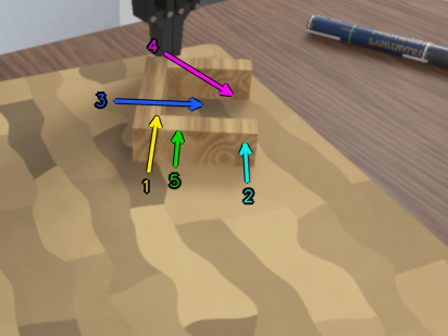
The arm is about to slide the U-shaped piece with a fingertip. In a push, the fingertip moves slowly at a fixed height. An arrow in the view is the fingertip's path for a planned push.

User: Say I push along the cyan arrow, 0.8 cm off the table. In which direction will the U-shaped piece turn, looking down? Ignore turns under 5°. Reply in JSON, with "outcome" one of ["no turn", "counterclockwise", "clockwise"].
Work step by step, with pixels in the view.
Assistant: The push goes from (247, 181) to (245, 144).
In the view, it goes mostly up.
The center of mass is at (182, 106). Projected to the push's height, it's at (182, 111).
The push's line passes right of the center of mass.
Pushing up, right of the center of mass, turns it counterclockwise.
Answer: {"outcome": "counterclockwise"}
